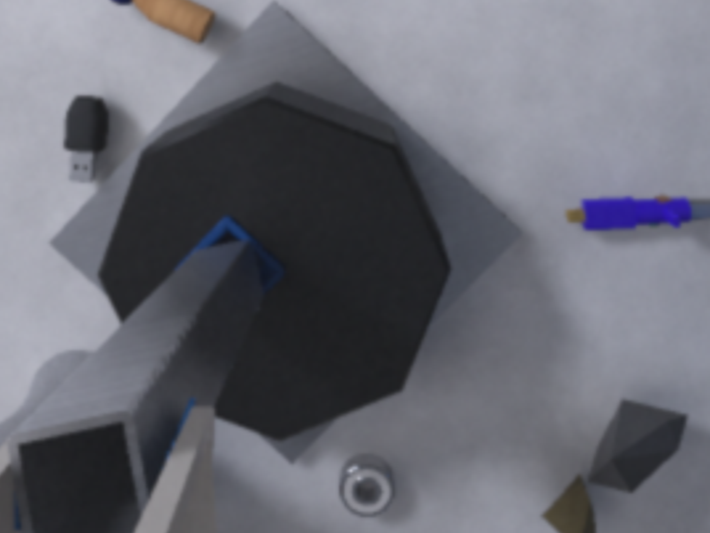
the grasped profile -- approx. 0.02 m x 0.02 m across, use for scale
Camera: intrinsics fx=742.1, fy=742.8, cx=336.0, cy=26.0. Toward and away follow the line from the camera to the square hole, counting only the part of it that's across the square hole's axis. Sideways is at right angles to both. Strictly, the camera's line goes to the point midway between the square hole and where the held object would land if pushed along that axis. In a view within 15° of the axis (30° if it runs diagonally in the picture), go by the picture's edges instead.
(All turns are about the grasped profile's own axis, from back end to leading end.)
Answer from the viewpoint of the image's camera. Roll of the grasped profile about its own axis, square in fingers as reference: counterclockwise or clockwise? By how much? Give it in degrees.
12° counterclockwise
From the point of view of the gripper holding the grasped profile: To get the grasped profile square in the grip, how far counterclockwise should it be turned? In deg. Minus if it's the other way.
-12
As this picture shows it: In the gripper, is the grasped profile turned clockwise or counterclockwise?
Counterclockwise
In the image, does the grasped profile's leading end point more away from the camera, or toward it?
Away
